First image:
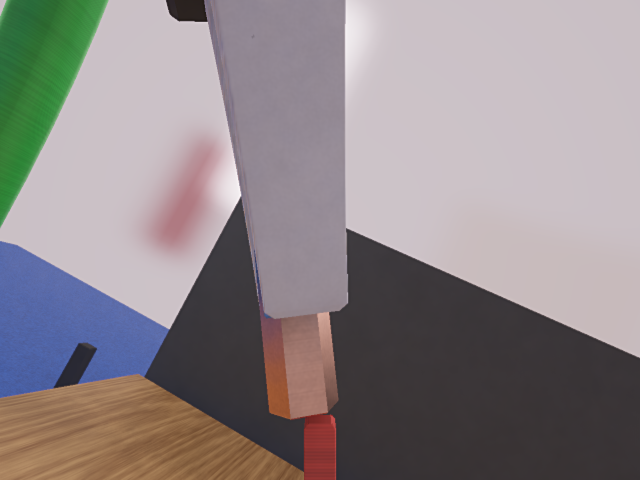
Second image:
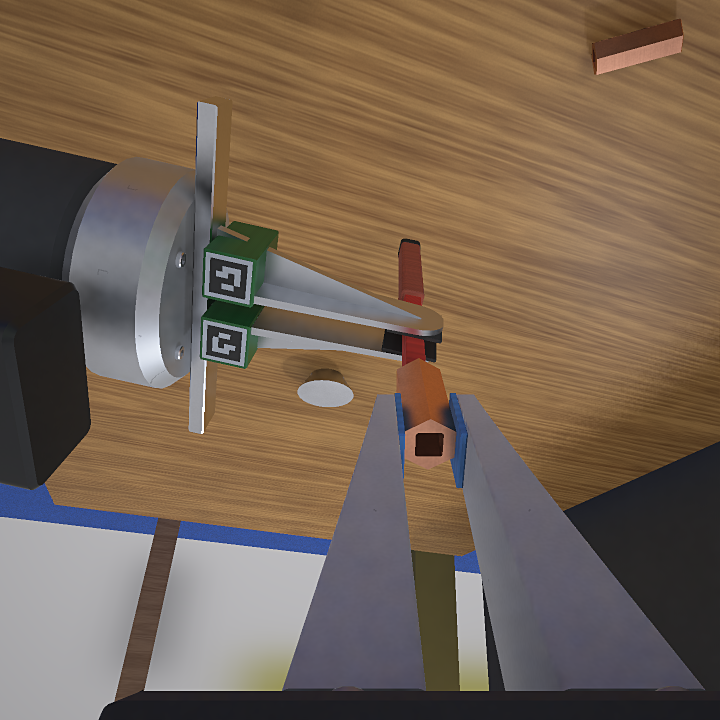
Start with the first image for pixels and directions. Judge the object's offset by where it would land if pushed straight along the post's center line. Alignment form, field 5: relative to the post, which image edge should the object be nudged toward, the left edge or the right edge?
Right edge
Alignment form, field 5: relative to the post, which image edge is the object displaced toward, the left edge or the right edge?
Left edge
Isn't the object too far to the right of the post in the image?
No
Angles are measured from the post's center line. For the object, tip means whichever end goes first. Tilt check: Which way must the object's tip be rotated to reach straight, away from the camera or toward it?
The tip must be rotated 1.8° away from the camera.
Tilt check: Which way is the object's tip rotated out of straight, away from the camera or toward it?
The tip is rotated 1.8° toward the camera.
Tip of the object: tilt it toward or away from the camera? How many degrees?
Away, 1.8°
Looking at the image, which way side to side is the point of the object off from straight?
Right
